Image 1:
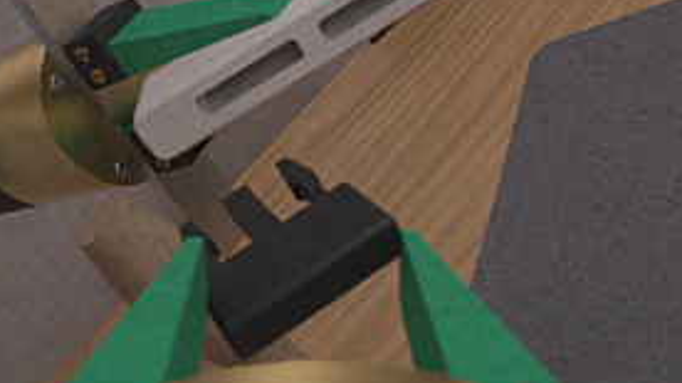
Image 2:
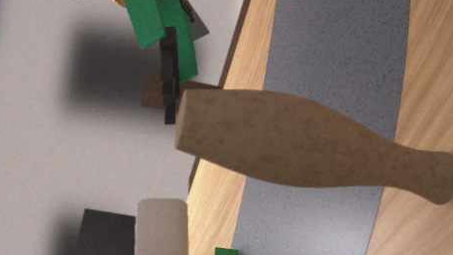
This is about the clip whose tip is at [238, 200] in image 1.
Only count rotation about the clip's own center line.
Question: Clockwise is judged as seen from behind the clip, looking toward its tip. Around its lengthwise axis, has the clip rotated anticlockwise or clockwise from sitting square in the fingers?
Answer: Anticlockwise
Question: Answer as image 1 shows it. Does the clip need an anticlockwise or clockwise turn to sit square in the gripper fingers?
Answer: Clockwise
